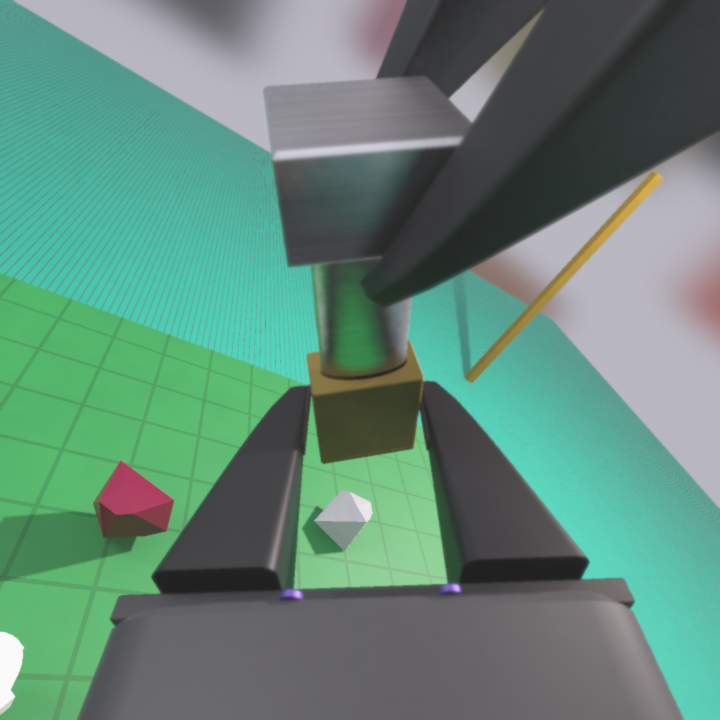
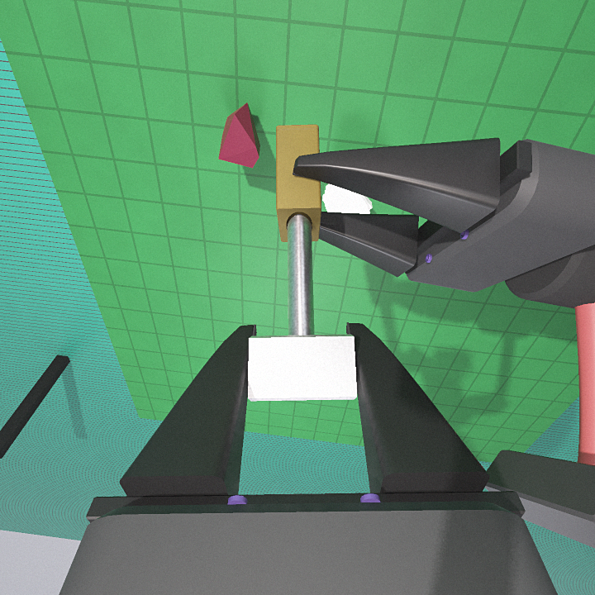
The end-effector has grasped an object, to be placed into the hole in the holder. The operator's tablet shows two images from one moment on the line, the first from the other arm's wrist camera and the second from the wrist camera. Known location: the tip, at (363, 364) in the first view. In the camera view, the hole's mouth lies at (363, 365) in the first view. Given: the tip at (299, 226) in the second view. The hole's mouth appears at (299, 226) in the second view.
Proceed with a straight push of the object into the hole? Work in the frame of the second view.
Yes. It's lined up and straight, so guide it straight in.
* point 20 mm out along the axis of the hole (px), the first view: (363, 320)
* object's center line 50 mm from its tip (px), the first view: (363, 232)
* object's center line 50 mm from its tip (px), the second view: (301, 331)
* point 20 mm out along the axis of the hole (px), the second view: (300, 266)
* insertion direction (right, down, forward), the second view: [-0.02, -0.97, 0.25]
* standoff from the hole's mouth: 0.2 mm
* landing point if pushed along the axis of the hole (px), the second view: (299, 226)
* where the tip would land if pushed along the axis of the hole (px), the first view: (363, 365)
